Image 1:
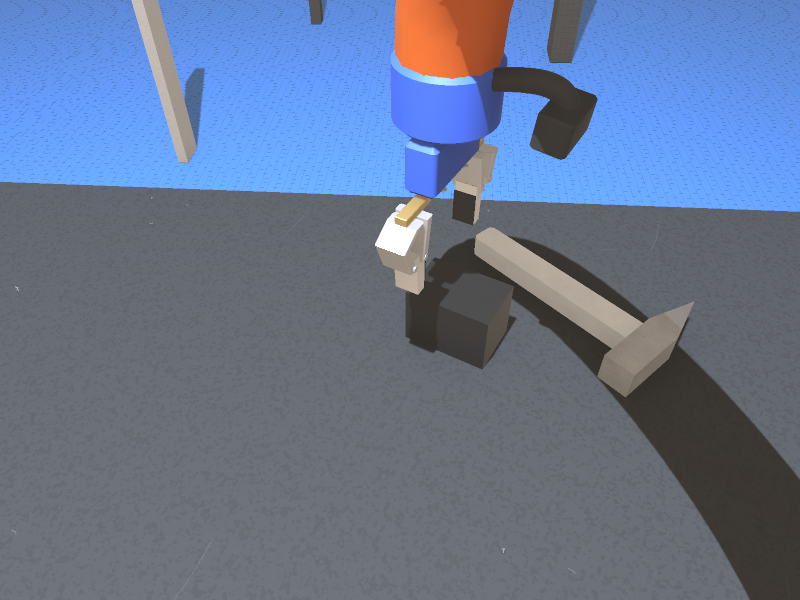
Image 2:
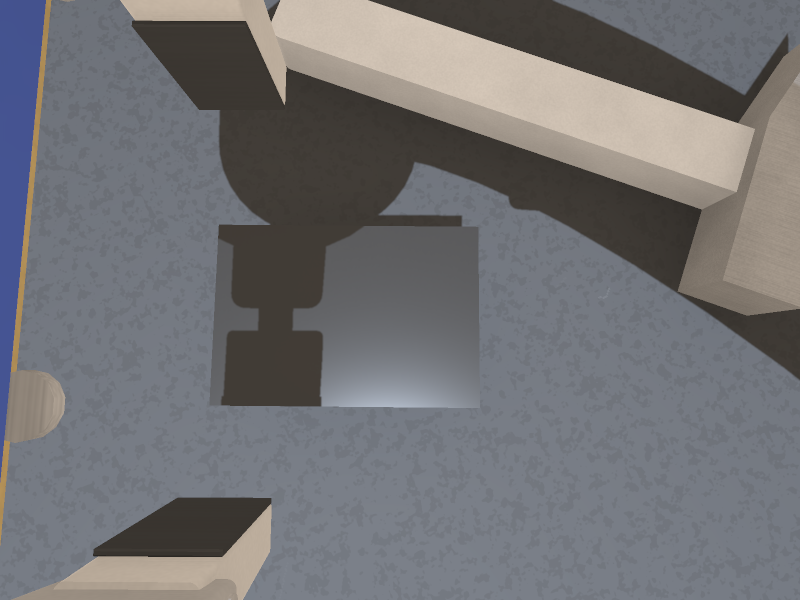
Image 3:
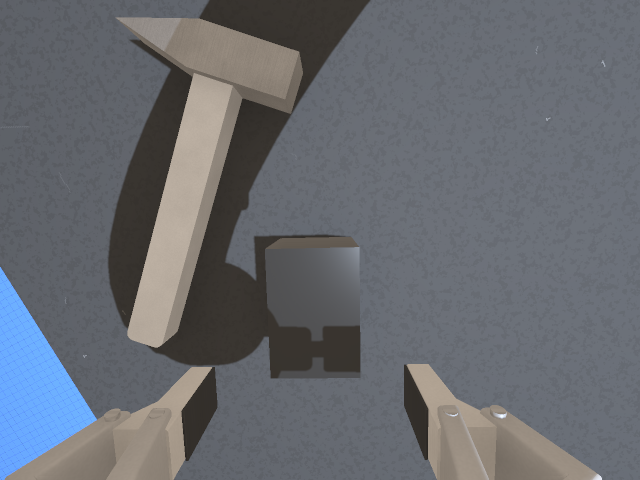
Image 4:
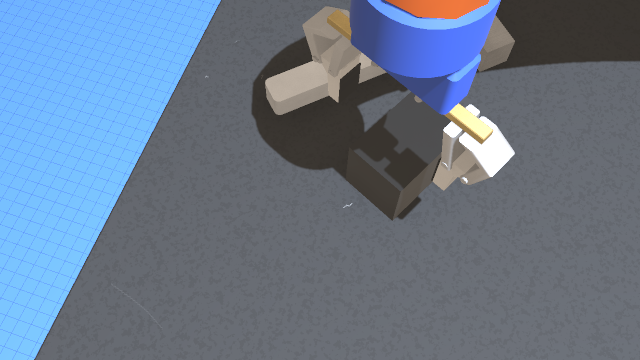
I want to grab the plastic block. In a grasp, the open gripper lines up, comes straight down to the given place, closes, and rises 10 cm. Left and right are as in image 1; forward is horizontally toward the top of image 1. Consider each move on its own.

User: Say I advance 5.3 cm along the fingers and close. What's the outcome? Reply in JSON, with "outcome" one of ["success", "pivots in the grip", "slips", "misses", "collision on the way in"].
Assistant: {"outcome": "success"}

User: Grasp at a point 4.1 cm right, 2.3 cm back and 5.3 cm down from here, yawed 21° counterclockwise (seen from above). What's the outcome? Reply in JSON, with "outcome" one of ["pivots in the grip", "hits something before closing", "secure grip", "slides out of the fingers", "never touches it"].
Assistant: {"outcome": "secure grip"}

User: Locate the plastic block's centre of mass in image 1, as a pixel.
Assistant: (458, 312)

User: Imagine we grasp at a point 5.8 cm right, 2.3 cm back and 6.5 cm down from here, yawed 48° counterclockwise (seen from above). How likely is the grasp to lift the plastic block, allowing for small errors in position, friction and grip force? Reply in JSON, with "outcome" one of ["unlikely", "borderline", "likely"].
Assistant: {"outcome": "unlikely"}

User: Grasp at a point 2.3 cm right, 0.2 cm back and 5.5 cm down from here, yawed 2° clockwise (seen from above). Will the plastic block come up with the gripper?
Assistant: Yes.

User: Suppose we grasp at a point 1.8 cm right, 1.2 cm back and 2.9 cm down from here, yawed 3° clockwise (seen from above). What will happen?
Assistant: The fingers miss it, and close on air.
